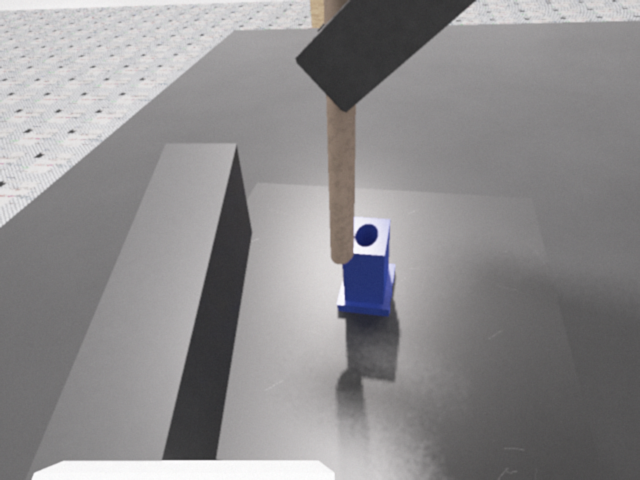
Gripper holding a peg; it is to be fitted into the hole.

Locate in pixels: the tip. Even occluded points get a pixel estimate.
(342, 252)
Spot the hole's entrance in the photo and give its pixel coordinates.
(366, 235)
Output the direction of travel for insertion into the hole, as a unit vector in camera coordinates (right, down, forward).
[0.06, 0.78, 0.62]
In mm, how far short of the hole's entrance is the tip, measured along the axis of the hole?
1.3 mm
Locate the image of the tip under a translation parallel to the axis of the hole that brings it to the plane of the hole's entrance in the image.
(342, 255)
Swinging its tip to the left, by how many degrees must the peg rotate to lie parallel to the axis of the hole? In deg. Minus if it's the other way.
-2
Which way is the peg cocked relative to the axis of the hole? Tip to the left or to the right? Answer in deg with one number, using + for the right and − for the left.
-2
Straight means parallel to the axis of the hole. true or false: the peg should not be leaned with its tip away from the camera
false
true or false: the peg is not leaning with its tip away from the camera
true
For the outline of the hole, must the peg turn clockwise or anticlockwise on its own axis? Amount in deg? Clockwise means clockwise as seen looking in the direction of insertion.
anticlockwise, 1 deg
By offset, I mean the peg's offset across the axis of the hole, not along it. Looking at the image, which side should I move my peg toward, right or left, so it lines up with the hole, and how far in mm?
Right, 7.5 mm
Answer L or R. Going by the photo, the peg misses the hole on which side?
L
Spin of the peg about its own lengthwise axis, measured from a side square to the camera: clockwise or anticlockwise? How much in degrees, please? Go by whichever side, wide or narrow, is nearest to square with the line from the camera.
clockwise, 11 deg
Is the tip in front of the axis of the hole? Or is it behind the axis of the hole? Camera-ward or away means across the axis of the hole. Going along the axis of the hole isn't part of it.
in front
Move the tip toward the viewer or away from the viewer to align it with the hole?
away
